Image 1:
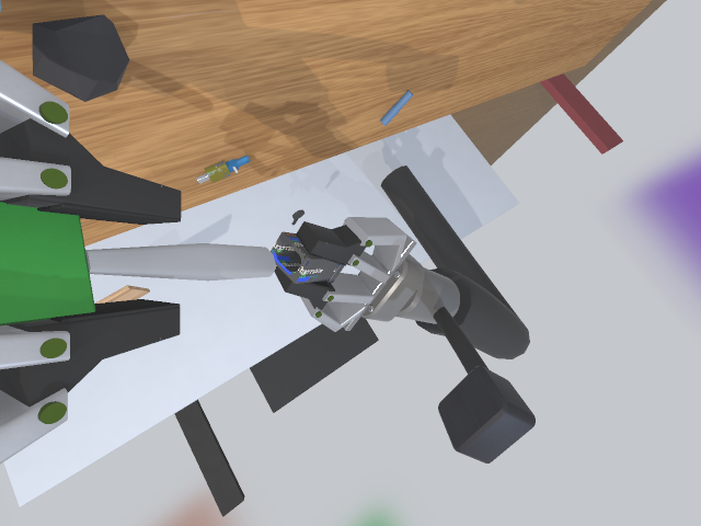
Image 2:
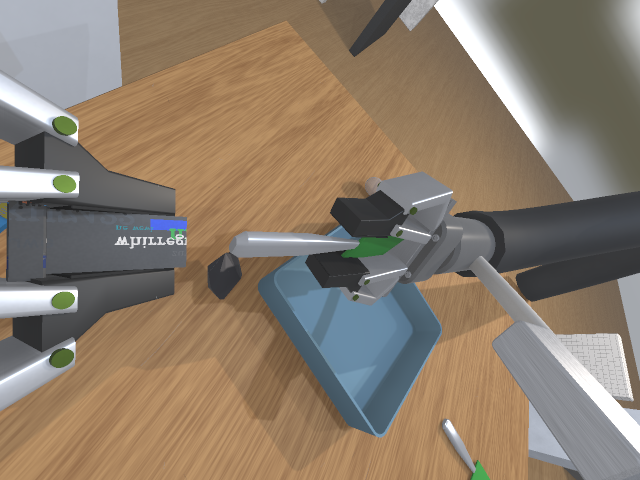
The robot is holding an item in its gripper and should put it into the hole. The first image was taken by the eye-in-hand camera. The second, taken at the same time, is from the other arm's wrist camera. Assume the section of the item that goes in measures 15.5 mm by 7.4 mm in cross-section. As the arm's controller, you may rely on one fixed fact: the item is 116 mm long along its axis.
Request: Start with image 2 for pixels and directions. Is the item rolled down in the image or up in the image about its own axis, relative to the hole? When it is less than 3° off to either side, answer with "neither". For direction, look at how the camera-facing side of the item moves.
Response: Up
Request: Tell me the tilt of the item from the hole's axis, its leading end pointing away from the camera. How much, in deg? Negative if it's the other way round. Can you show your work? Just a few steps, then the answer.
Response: Leading end at [232, 244]
50 mm back along its center line: [322, 244]
If it were straight, that would be at [322, 244]
The difference has a component of 0.0 px toward the camera
At about 1.16 px/mm, that's 0.0 / 1.16 = 0.0 mm
Its rear end leans asin(0.0 / 50) = 0° that way
Answer: 0
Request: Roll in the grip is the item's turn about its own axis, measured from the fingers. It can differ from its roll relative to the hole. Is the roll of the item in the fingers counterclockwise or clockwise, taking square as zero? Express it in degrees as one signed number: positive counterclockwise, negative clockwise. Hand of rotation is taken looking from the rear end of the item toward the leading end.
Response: 20
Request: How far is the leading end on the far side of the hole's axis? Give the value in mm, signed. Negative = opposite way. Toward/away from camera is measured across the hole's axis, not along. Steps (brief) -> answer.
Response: Image 2: leading end at [232, 244], hole at [178, 241]
Image 1: leading end at [271, 261], hole at [288, 257]
Let g be the gap along the axis, d the offset away from image 2's camera, and s the offset downward in image 2
s ≈ 1.3 mm
In image 2 it looks 20.8 mm out along the axis: 0.98 g - 0.2 d = 20.8
In image 1 it looks 8.4 mm out along the axis: 0.63 g + 0.61 d - 0.48 s = 8.4
Solving: g = 20.0 mm, d = -5.9 mm
Answer: -5.9
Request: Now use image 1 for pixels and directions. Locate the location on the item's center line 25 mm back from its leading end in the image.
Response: [232, 261]
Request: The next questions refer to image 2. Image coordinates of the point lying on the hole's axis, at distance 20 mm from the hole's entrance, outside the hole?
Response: [227, 241]
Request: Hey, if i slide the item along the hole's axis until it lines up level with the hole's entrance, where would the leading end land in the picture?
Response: [181, 244]
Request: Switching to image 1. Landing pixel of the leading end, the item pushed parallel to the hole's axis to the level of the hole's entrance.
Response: [295, 261]
